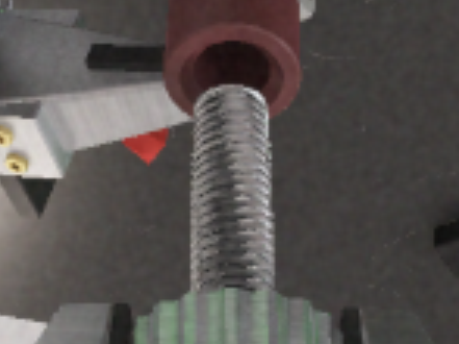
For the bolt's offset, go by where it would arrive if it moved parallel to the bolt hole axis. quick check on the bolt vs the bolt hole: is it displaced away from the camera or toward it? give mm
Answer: away from the camera, 2.7 mm
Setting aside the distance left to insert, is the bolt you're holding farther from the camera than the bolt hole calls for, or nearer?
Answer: Farther
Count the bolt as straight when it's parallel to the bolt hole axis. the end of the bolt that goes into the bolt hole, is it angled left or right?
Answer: left
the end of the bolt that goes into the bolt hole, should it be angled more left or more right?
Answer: right
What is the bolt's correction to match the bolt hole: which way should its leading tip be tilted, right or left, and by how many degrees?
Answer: Right, 2 degrees
